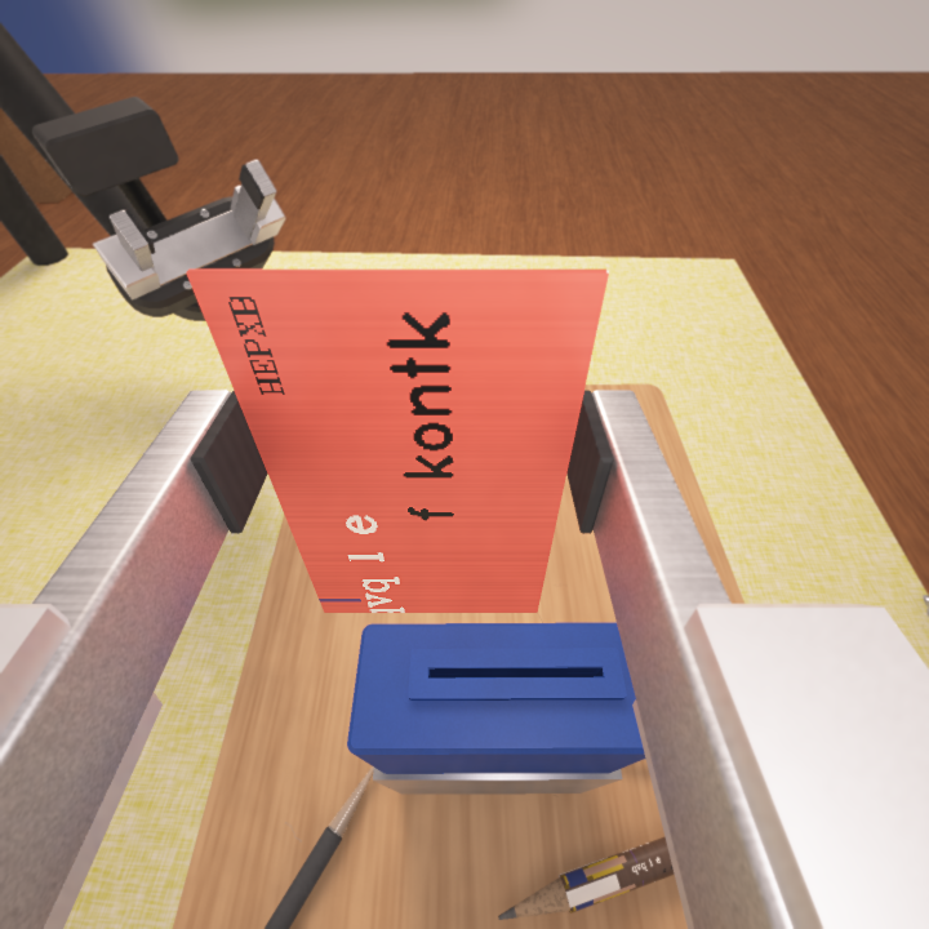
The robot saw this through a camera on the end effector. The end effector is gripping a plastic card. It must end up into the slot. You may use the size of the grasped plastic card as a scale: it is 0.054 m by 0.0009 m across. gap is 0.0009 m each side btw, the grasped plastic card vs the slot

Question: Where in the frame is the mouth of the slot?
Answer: (515, 672)

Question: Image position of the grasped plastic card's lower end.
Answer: (431, 611)

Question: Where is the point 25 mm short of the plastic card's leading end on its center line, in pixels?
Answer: (425, 553)

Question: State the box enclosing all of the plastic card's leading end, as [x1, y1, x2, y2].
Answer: [330, 610, 531, 613]

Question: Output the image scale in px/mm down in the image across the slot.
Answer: 3.3

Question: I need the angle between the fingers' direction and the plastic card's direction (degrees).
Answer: 90.0 degrees

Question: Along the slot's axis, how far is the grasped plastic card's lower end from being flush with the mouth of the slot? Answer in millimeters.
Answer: Hard to tell when looking along the axis: probably 32 to 50 mm. A look from the side would settle it.

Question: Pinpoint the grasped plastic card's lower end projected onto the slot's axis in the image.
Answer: (528, 627)

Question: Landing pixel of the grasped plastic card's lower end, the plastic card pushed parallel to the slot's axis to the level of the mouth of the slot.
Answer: (440, 659)

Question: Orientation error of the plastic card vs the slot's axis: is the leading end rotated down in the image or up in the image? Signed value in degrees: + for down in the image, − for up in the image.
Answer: 8.6

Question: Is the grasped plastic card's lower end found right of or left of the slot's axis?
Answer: Left

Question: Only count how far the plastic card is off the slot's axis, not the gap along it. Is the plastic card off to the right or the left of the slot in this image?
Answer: The left

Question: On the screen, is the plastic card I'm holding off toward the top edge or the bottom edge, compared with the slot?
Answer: top

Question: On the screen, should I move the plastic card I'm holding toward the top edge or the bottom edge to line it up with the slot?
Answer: bottom
